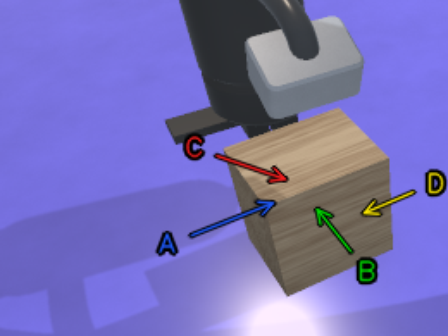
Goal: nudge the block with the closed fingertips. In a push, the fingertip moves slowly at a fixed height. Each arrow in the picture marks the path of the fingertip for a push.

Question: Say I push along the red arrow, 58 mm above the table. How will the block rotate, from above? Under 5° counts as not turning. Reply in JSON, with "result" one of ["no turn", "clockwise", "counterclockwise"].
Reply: {"result": "counterclockwise"}
